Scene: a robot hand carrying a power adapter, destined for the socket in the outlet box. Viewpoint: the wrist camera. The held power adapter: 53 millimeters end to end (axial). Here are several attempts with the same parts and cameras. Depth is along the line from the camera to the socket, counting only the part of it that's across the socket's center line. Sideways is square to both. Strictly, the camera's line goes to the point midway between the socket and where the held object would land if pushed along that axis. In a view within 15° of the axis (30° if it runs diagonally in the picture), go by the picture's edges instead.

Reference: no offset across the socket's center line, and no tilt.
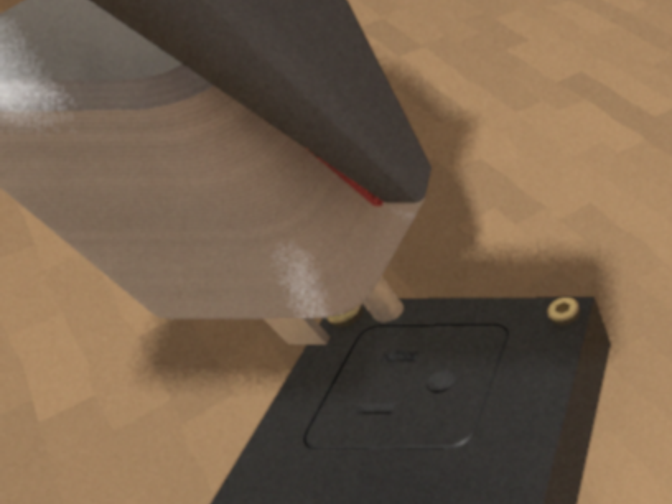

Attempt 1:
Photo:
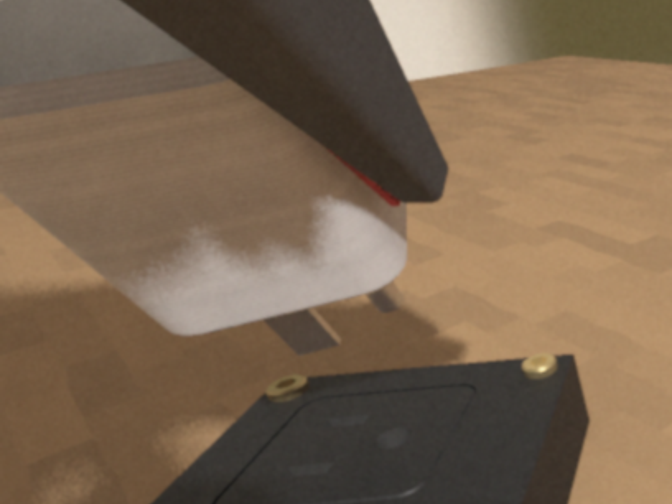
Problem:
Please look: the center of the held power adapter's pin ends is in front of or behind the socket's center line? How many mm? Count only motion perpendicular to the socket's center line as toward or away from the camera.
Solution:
10 mm behind
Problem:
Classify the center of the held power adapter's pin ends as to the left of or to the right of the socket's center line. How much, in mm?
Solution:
8 mm right
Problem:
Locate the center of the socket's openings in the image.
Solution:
[358, 441]

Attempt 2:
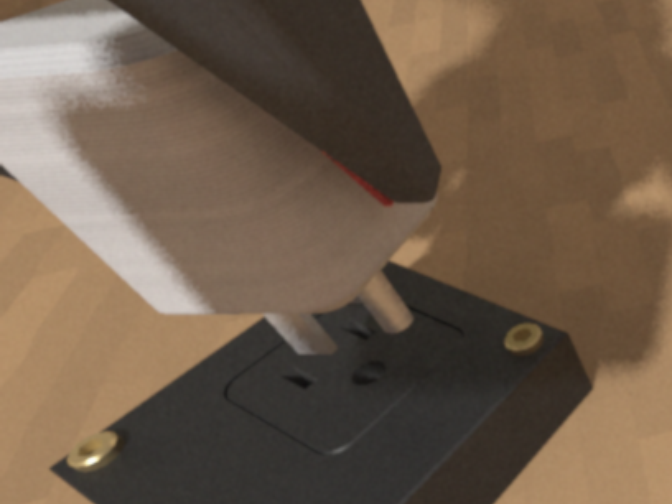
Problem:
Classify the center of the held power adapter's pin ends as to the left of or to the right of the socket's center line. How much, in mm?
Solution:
6 mm right
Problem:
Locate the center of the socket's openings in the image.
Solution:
[347, 362]

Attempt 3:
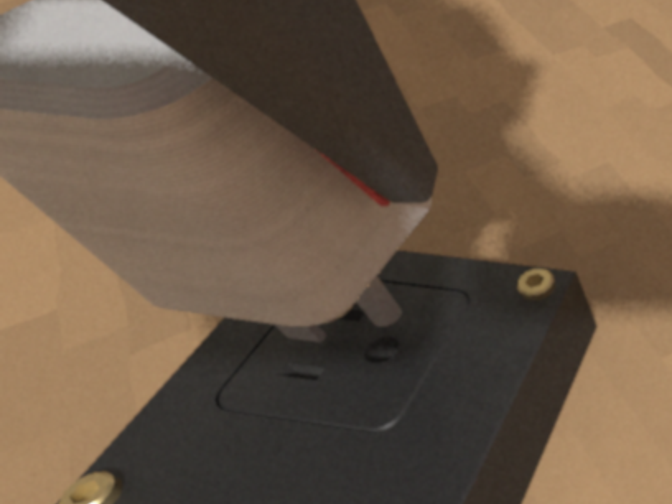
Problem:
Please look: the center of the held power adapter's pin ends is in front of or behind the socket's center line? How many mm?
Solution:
3 mm behind
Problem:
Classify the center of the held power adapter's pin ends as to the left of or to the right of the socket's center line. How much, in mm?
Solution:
4 mm right
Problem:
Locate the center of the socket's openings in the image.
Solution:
[350, 345]

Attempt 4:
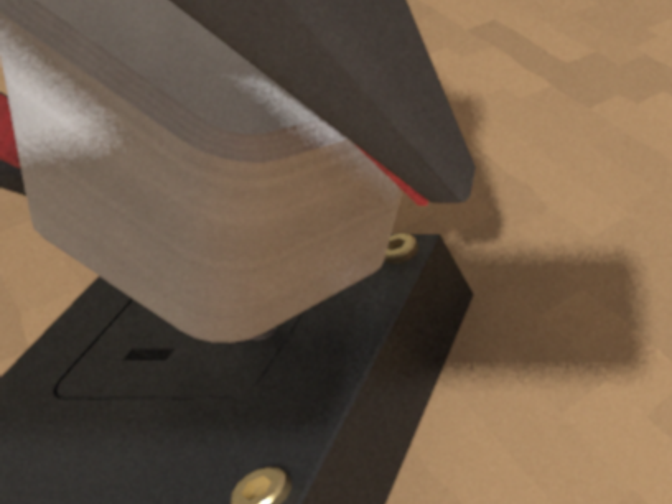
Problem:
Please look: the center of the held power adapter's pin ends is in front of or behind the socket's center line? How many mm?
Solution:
5 mm in front
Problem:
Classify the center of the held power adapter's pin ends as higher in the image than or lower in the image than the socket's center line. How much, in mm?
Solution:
4 mm higher
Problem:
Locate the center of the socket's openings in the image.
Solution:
[202, 324]

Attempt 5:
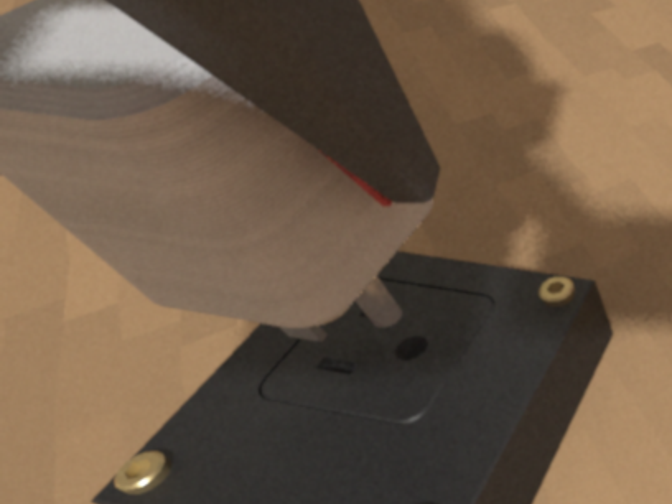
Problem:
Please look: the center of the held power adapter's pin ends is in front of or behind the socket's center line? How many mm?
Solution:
0 mm
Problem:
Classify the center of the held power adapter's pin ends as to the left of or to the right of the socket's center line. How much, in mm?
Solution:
0 mm
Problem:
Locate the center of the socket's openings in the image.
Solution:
[383, 343]

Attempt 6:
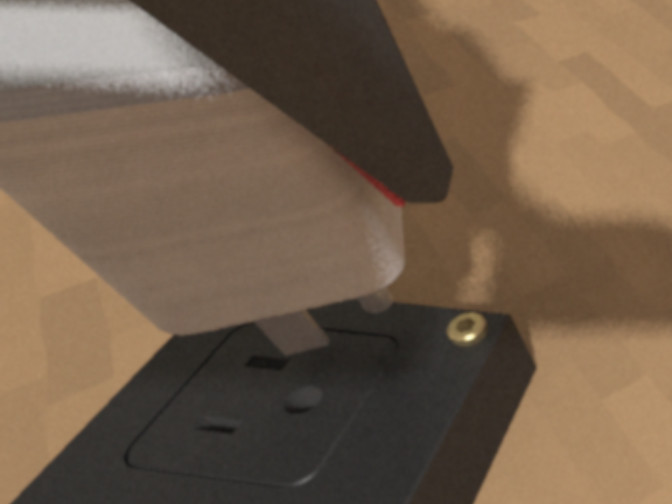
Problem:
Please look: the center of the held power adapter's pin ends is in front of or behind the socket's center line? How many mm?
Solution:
1 mm behind
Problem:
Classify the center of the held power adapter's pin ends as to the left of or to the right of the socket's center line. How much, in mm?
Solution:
16 mm right
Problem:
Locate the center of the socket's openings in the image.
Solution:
[270, 396]

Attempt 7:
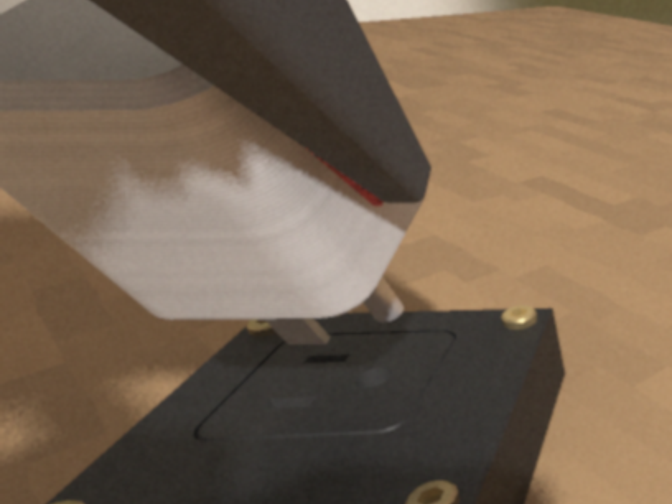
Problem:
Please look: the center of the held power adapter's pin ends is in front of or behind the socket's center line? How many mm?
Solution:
1 mm behind
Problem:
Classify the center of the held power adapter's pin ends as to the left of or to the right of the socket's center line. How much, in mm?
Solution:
6 mm right
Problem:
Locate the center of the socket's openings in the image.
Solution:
[339, 378]
